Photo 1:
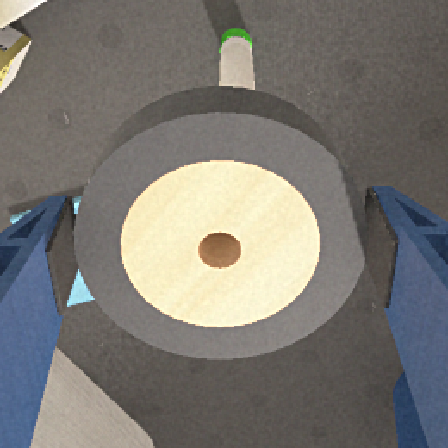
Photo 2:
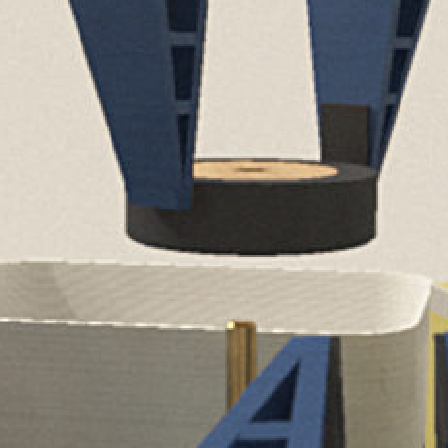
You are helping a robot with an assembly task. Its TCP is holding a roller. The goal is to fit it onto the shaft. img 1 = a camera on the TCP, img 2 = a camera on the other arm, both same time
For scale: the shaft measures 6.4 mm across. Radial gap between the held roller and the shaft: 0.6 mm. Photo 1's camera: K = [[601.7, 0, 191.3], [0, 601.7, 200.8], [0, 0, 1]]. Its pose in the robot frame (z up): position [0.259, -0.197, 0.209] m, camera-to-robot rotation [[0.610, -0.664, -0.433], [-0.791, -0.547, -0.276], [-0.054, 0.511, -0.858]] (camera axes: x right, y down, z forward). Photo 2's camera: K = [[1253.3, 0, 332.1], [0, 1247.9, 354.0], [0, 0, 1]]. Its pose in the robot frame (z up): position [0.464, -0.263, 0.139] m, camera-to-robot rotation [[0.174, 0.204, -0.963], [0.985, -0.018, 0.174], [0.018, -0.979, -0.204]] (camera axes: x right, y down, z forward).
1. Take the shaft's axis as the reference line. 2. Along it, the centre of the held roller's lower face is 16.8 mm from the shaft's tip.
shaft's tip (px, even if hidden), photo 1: (239, 166)
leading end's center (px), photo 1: (218, 211)
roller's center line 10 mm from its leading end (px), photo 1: (219, 239)
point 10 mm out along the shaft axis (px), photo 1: (240, 188)
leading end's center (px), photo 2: (252, 236)
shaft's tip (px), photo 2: (241, 320)
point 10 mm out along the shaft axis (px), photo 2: (241, 271)
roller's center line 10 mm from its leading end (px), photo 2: (252, 187)
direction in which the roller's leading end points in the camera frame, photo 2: [-0.02, 0.97, 0.24]
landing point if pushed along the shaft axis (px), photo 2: (251, 317)
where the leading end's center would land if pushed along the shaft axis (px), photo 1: (219, 170)
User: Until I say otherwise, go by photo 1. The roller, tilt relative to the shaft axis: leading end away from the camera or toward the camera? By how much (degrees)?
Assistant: away, 2°
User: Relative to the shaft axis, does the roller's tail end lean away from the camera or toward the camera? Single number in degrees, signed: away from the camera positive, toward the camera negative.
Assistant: -2
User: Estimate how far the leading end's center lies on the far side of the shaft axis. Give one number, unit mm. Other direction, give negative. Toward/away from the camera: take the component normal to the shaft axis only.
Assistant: +1.2
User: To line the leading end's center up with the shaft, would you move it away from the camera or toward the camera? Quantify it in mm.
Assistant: toward, 1.2 mm
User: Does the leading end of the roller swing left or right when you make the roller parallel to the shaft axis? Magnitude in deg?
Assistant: right, 2°
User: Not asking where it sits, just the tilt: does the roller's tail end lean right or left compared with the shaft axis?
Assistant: right
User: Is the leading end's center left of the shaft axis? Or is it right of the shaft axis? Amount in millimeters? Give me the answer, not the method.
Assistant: left, 4.2 mm
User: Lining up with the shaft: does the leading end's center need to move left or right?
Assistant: right
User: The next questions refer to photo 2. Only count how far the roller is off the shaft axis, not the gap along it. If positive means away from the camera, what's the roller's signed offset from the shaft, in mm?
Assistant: +3.8 mm
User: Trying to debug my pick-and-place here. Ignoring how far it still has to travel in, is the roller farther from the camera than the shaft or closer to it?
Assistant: Farther
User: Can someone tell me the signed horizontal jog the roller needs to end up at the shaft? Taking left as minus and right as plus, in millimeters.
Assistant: -2.1 mm
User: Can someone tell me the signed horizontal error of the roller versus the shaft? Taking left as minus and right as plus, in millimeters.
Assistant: +2.1 mm
